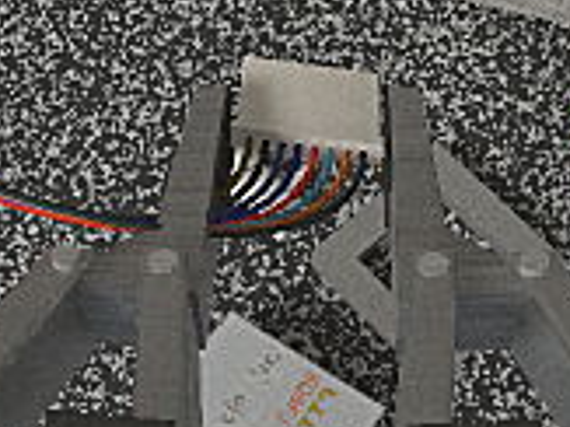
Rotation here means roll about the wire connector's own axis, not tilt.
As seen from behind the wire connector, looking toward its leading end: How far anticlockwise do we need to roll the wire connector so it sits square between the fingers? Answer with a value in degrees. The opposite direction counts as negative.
9
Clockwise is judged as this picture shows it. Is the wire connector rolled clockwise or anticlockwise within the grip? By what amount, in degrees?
Clockwise, 9°
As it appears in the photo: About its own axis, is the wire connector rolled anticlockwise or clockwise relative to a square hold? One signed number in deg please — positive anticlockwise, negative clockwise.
-9
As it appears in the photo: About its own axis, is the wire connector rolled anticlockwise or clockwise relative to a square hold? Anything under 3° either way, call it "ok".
Clockwise
